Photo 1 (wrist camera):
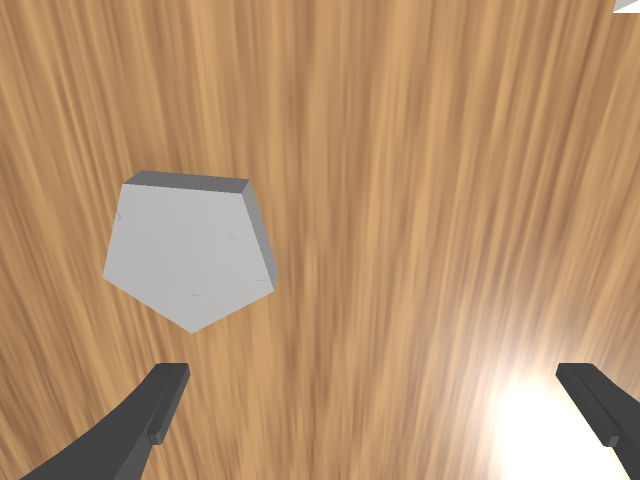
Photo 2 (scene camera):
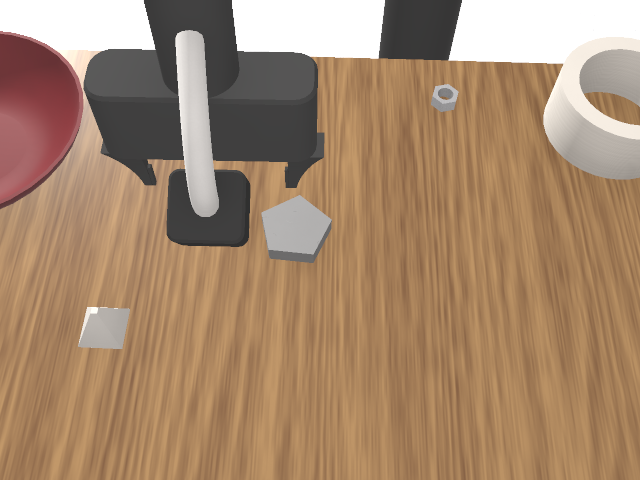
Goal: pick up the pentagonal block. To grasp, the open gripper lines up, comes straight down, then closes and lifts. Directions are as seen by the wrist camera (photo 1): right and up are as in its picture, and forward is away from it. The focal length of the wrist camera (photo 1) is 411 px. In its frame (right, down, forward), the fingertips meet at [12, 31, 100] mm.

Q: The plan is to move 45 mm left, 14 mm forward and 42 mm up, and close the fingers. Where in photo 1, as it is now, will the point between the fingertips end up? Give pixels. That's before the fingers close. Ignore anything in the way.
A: [203, 199]

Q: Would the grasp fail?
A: No.

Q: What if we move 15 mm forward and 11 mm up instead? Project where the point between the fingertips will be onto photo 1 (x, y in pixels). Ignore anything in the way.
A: [364, 311]

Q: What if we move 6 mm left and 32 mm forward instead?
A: [340, 336]

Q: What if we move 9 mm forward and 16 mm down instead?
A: [367, 416]
